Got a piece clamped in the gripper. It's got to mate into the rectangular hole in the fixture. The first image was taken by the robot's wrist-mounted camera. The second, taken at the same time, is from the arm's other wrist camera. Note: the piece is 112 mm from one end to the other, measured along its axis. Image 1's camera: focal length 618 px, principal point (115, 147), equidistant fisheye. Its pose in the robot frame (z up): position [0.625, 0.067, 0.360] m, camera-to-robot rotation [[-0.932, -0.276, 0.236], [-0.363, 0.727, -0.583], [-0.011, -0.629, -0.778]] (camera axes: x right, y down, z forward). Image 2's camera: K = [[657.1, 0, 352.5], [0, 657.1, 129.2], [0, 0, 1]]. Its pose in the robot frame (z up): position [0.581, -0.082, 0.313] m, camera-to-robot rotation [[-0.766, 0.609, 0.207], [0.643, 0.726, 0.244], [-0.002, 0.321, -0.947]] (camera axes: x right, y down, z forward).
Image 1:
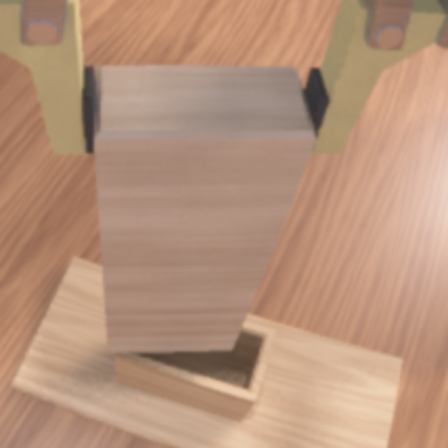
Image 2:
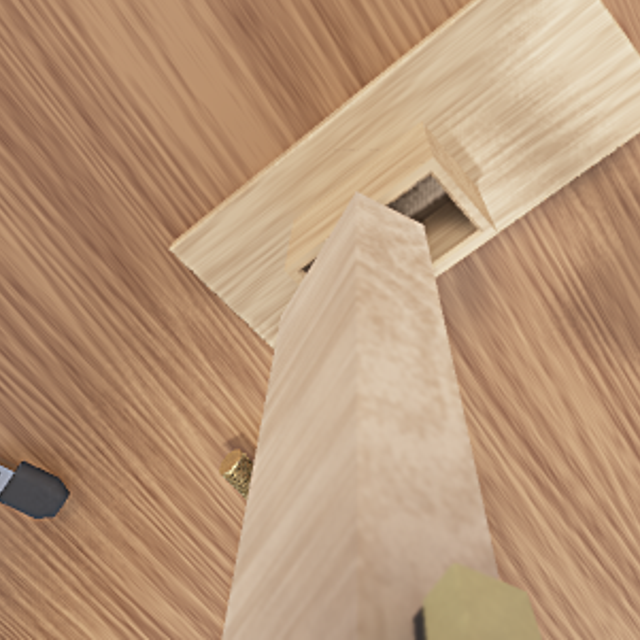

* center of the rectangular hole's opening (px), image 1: (197, 343)
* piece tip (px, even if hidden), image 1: (169, 326)
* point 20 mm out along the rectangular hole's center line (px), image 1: (204, 320)
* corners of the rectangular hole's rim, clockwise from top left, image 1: (148, 299), (264, 336), (248, 389), (128, 349)
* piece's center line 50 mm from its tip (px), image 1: (180, 256)
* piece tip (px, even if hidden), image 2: (350, 270)
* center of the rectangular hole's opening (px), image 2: (389, 252)
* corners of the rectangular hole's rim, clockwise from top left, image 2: (302, 272), (430, 175), (479, 231), (352, 322)
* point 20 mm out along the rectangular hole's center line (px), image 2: (394, 295)
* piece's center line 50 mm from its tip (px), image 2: (348, 408)
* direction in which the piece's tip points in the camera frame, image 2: [0.00, -0.32, 0.95]
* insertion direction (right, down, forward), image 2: [0.00, -0.32, 0.95]
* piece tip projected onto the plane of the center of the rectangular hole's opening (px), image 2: (350, 269)
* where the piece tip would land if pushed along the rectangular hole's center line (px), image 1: (169, 326)

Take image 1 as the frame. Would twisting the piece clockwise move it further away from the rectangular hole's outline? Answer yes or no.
No

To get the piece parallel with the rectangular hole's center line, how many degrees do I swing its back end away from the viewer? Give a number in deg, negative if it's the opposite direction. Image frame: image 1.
0

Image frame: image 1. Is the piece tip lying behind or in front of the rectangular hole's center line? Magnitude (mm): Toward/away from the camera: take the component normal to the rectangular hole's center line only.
behind, 3.8 mm

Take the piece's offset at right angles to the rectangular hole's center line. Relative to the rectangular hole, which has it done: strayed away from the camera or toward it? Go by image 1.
away

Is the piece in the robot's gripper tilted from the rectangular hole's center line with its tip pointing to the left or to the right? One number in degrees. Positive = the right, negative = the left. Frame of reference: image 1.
0
